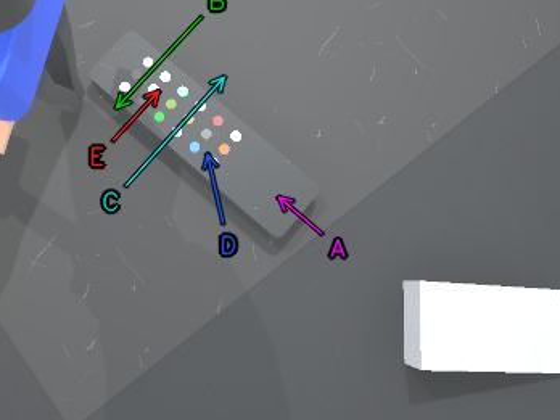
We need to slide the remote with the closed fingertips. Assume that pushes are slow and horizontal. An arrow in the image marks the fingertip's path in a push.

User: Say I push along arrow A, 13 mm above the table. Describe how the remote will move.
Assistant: It slides along with almost no turn.
